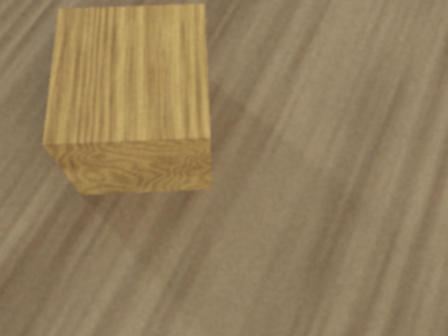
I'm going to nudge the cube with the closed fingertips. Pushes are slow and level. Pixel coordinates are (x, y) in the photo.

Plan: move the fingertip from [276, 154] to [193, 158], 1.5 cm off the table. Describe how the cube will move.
It slides, and turns clockwise by about 25° (seen from above).
